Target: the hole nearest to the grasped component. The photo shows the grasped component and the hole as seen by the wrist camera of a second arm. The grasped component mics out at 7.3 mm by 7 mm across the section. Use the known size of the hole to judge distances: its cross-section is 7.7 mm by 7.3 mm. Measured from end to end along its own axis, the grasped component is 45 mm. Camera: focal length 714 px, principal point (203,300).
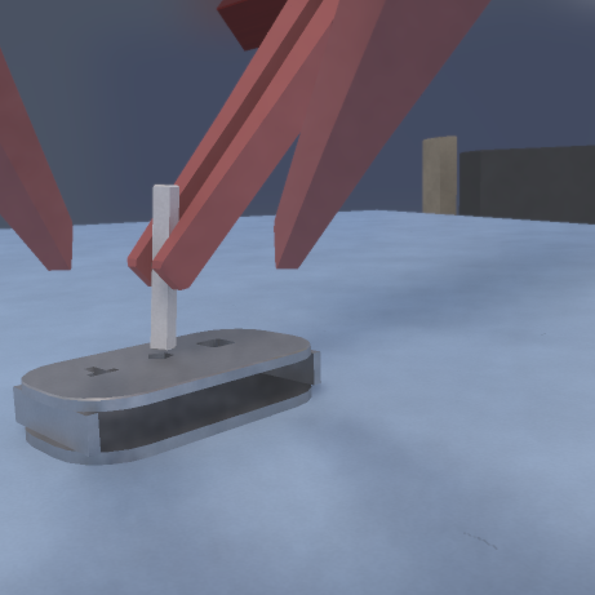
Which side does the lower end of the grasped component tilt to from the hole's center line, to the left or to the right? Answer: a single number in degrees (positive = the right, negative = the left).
-4.2
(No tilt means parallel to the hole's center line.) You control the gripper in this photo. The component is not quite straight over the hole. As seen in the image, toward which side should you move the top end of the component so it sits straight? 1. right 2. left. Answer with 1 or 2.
2
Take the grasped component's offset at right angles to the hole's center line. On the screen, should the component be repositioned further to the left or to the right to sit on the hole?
It should be repositioned further to the left.
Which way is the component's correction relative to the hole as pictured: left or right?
Left
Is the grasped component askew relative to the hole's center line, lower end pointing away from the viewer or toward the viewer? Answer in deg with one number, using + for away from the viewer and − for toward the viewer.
0.8
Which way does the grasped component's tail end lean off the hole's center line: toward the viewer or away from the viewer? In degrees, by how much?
Toward, 0.8°
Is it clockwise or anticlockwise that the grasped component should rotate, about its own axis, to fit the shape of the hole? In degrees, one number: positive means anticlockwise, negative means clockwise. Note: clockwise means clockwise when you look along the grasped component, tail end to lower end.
0.0
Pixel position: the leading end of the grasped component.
(161,348)
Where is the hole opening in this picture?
(160,355)
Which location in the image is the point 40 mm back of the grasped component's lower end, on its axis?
(164,202)
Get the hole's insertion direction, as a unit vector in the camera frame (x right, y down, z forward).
[0.05, 0.99, 0.16]
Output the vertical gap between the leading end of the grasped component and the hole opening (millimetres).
2.1 mm
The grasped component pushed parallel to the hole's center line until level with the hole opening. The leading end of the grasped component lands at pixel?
(162,355)
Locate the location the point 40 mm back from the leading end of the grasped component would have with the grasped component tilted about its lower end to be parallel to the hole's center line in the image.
(153,202)
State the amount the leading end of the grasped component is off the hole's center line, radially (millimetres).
0.7 mm
